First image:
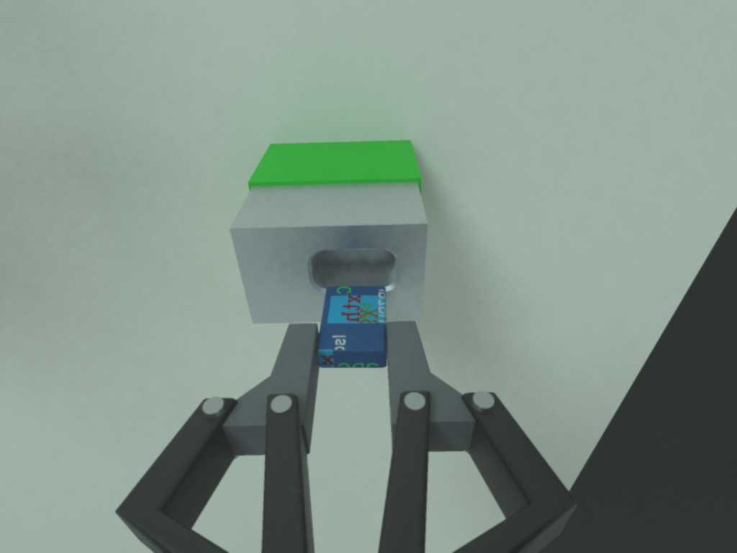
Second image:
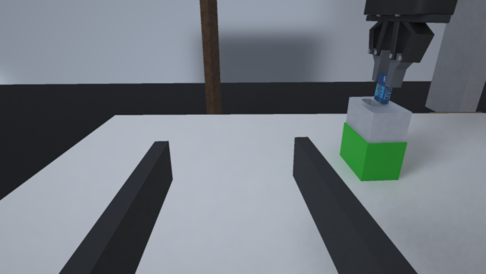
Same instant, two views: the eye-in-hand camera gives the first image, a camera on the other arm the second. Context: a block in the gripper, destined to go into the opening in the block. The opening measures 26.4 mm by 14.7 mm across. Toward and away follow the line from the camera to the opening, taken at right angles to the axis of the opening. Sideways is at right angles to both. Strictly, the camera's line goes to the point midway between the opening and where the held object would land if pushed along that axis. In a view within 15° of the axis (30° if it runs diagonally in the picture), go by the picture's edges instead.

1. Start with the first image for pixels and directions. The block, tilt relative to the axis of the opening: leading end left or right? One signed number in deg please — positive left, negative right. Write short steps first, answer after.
Leading end at [356, 294]
20 mm back along its center line: [353, 339]
If it were straight, that would be at [354, 337]
The difference has a component of 1.7 px left
At about 3.52 px/mm, that's 1.7 / 3.52 = 0.5 mm
Its rear end leans asin(0.5 / 20) = 1° that way, so its leading end points right
Answer: -1
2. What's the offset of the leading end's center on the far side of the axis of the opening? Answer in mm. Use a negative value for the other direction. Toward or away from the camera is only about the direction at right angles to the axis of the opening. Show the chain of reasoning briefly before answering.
The first image: leading end at [356, 294], opening at [354, 271]
The second image: leading end at [380, 101], opening at [372, 102]
Let g be the gap along the axis, d the offset away from the first image's camera, and s the offset to the right in the first image
s ≈ 0.9 mm
In the first image it looks 7.3 mm out along the axis: 0.57 g + 0.82 d - 0.01 s = 7.3
In the second image it looks 1.6 mm out along the axis: 0.97 g + 0.1 d + 0.23 s = 1.6
Solving: g = 0.6 mm, d = 8.5 mm
Answer: 8.5
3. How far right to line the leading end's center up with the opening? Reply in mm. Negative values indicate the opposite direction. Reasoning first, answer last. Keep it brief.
Leading end at [356, 294], opening at [354, 271]
Gap along the axis ≈ 0.5 mm
Pushed straight in, it lands at [356, 293]
Its miss has a component of 3.0 px right
Scale that way ≈ 3.15 px/mm
Offset = 3.0 / 3.15 = 1.0 mm
Answer: -1.0
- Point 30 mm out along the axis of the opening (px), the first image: [351, 338]
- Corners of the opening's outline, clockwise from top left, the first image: [309, 252], [396, 250], [396, 289], [314, 291]
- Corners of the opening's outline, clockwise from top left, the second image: [360, 99], [373, 98], [386, 105], [372, 106]
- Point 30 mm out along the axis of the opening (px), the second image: [378, 73]
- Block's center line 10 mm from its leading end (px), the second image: [383, 92]
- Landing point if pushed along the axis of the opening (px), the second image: [380, 101]
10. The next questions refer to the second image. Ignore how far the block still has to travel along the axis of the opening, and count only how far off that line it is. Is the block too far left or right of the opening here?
right
